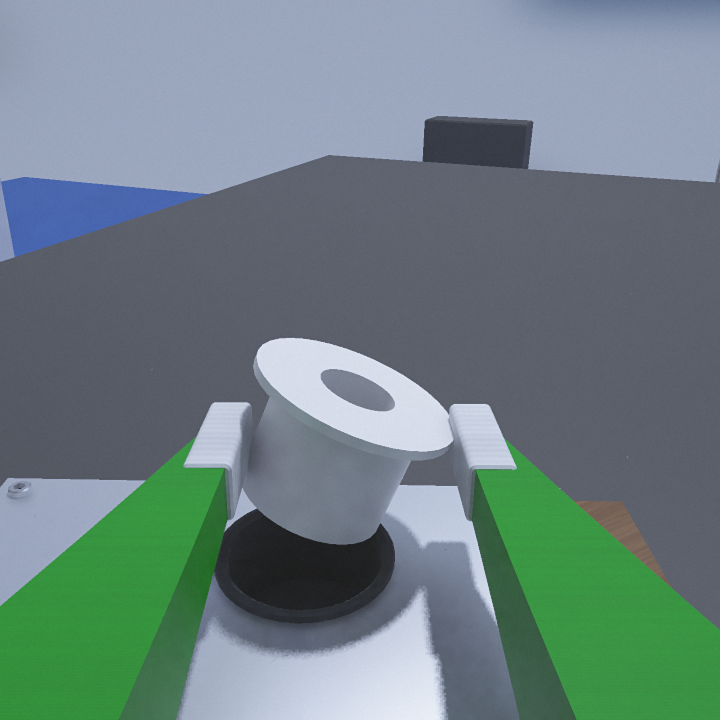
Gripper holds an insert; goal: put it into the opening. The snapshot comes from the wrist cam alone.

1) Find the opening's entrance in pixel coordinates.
(305, 549)

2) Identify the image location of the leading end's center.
(311, 494)

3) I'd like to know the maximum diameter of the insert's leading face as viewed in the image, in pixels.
148 px

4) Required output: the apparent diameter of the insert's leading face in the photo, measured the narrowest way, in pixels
77 px

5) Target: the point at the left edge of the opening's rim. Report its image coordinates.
(226, 551)

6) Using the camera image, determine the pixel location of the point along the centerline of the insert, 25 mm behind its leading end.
(355, 394)

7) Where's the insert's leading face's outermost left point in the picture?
(240, 472)

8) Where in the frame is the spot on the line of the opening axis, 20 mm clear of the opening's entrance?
(303, 466)

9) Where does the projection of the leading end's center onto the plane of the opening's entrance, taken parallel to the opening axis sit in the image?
(311, 523)

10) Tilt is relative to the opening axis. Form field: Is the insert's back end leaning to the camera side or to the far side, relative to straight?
The back end leans 1.5° to the far side.

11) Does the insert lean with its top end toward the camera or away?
away

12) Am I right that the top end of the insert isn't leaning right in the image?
No

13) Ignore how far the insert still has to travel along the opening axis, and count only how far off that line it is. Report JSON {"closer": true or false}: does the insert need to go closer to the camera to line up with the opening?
{"closer": true}

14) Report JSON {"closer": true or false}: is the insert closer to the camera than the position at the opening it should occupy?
{"closer": false}
